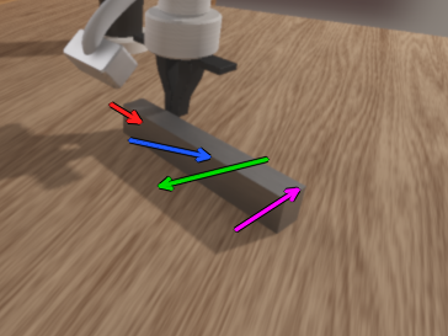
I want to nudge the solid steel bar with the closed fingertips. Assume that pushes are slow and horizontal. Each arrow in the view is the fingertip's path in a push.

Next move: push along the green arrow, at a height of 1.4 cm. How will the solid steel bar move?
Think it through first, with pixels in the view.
The push goes from [266, 159] to [160, 186].
In the view, it goes mostly left.
The center of mass is at [198, 154].
The push's line passes below the center of mass.
Pushing left, below the center of mass, turns it clockwise.
Answer: It slides, and turns clockwise by about 45° (seen from above).
